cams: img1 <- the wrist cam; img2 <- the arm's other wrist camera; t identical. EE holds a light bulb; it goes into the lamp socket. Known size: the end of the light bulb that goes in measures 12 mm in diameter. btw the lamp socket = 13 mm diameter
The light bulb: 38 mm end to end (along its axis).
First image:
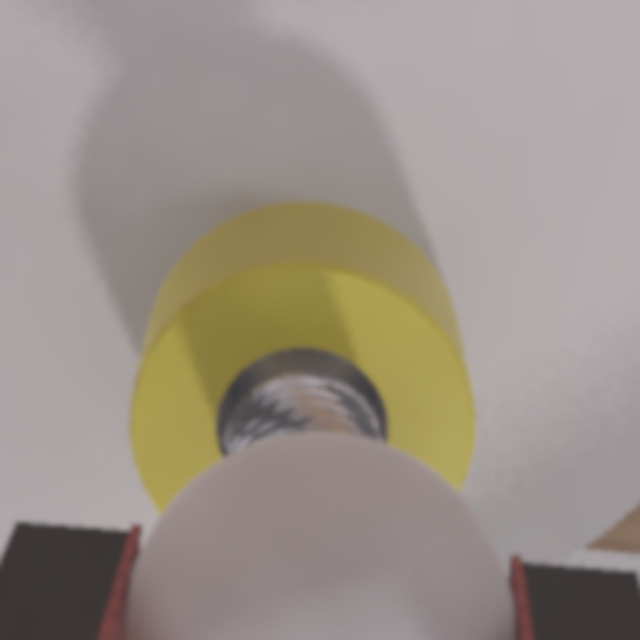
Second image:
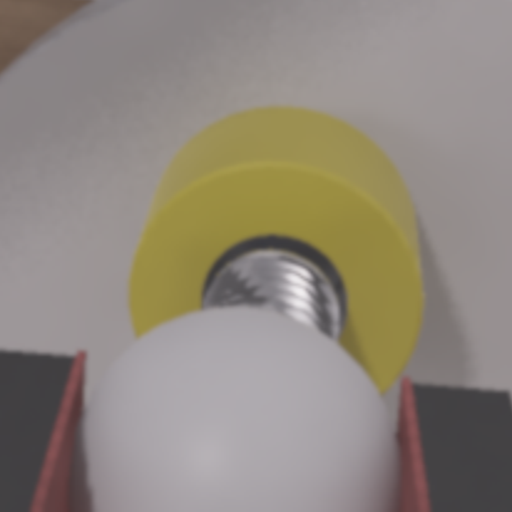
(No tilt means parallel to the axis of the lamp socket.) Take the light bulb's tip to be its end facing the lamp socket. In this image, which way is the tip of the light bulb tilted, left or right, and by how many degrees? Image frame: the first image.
Left, 3 degrees
